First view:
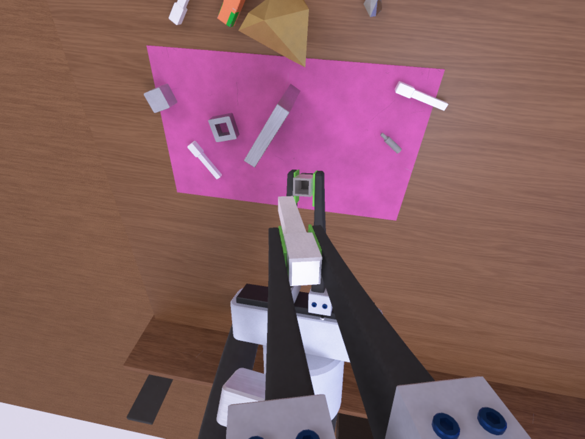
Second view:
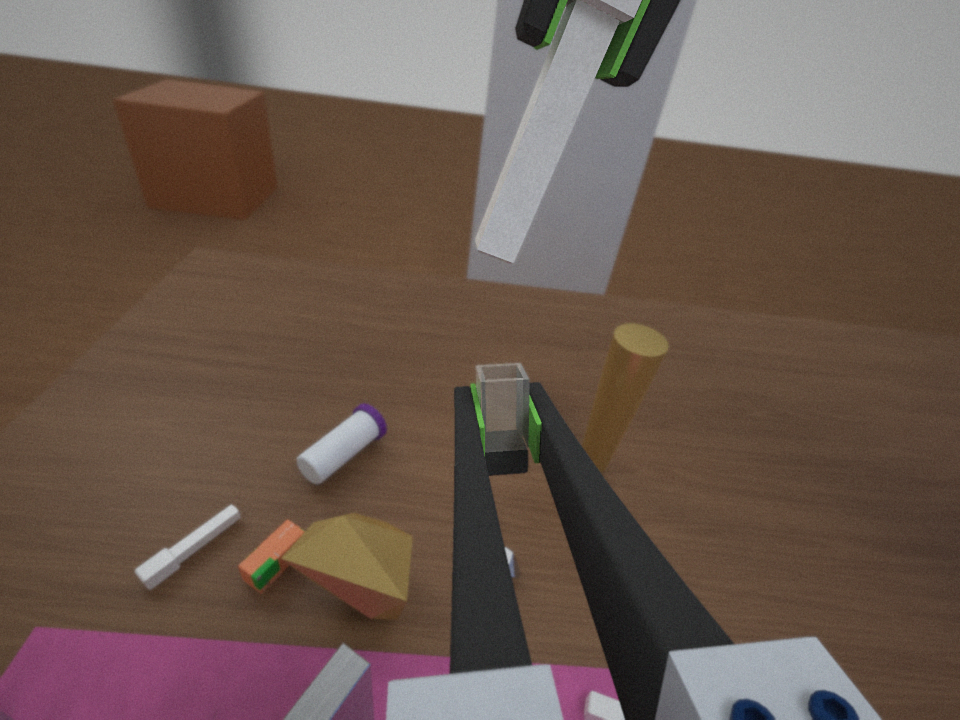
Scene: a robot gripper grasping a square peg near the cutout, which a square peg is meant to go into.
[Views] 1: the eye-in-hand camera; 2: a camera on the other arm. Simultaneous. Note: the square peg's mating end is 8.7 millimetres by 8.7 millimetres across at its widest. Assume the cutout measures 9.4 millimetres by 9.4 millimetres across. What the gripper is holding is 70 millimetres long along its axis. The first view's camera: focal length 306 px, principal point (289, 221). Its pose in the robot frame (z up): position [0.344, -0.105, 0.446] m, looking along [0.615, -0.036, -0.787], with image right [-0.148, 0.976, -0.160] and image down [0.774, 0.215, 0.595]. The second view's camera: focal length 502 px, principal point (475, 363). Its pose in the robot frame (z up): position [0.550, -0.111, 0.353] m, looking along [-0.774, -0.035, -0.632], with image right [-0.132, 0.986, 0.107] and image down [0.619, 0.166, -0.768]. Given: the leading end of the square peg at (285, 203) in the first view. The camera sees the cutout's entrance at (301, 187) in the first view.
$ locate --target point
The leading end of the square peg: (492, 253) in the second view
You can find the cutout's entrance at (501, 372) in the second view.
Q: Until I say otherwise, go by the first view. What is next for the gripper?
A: Tilt the square peg's rear end 22° to the left and 9° toward the top of the picture, pivoting on its leading end. Shift the square peg 2 mm to the right and 4 mm toward the top of the picture. Then slide it straight in.
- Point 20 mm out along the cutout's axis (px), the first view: (294, 193)
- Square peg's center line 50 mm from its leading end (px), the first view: (297, 246)
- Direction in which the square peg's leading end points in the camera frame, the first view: [-0.12, -0.43, 0.90]
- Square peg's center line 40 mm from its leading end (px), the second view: (571, 63)
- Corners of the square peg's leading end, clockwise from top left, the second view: (476, 242), (506, 254), (510, 263), (478, 251)
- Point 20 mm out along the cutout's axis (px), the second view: (501, 295)
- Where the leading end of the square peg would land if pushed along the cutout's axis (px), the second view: (494, 378)
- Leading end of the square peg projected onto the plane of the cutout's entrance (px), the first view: (298, 193)

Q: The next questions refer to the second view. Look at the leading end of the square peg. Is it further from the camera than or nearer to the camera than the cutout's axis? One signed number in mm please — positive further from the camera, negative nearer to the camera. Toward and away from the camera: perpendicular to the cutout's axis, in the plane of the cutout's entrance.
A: -4

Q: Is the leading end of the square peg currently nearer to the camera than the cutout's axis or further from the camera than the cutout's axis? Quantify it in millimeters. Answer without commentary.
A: Nearer, 4 mm
